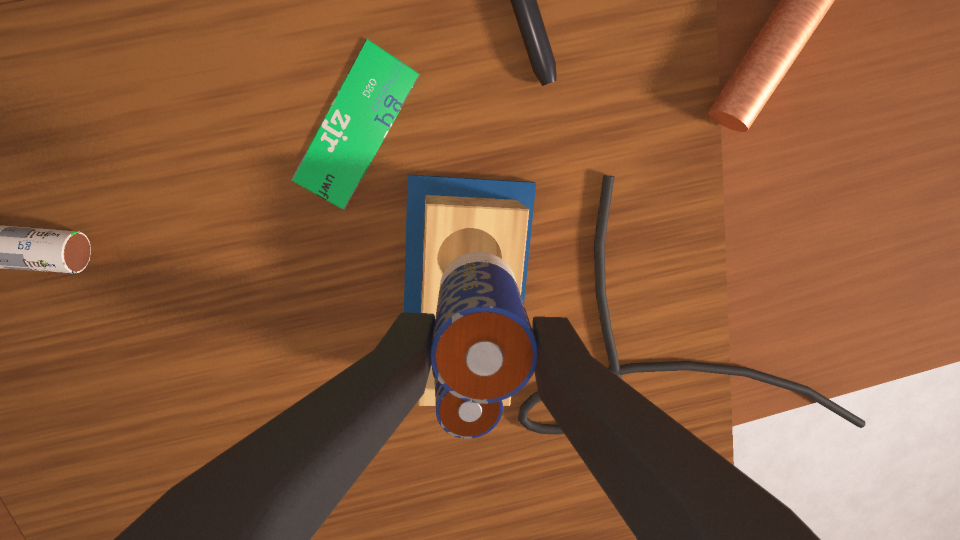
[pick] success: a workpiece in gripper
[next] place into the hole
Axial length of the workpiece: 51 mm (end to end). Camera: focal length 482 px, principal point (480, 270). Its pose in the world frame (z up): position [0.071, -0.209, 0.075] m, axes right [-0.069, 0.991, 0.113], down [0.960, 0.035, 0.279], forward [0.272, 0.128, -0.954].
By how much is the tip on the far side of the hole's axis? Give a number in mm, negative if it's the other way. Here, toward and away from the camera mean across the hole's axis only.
-1.7
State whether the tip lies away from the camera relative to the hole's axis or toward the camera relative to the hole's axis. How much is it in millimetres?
1.7 mm toward
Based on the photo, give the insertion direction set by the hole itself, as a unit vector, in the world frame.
[0.00, 0.00, -1.00]
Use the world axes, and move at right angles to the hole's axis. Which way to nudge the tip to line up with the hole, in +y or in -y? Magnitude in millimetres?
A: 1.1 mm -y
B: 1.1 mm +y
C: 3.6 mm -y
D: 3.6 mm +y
B
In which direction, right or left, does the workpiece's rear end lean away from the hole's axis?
Left
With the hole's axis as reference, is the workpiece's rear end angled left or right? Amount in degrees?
5° left
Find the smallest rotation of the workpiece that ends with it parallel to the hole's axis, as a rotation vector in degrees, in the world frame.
[-4, -1, 0]
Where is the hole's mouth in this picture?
(469, 259)
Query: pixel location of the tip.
(478, 288)
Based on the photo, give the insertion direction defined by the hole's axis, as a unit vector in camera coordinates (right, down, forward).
[-0.11, -0.28, 0.95]
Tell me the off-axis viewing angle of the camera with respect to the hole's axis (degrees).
16
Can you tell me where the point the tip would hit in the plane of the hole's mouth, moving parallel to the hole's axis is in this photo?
(467, 256)
